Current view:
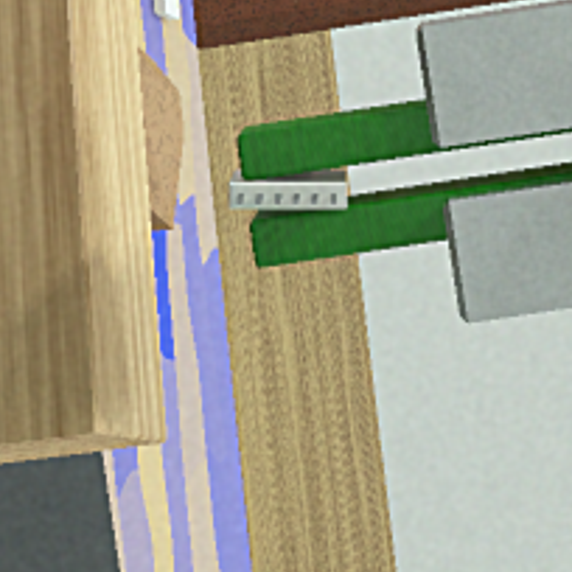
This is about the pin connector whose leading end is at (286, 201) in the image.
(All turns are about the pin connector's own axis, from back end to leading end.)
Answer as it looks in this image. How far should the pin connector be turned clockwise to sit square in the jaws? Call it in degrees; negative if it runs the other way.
-8.7
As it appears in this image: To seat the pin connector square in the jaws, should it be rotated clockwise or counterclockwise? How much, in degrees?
counterclockwise, 8.7 degrees
